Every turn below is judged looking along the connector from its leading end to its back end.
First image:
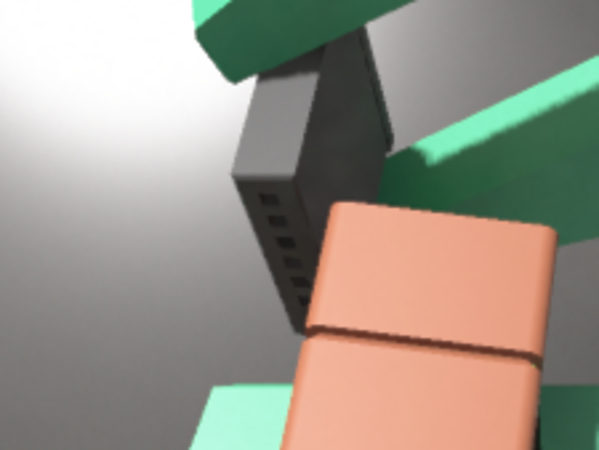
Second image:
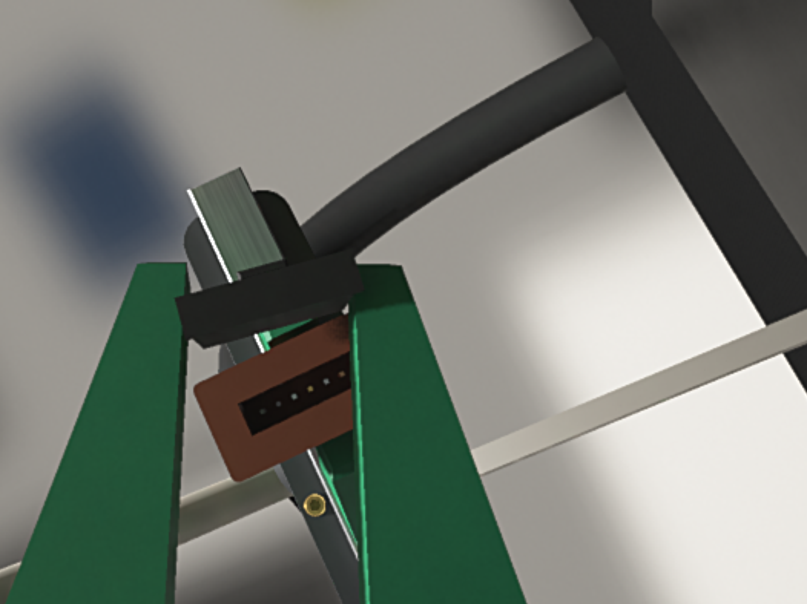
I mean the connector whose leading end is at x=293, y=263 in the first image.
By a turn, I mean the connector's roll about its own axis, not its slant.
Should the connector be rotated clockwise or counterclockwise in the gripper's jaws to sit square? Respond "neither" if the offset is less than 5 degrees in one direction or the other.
counterclockwise
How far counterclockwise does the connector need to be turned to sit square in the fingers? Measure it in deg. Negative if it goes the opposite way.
16
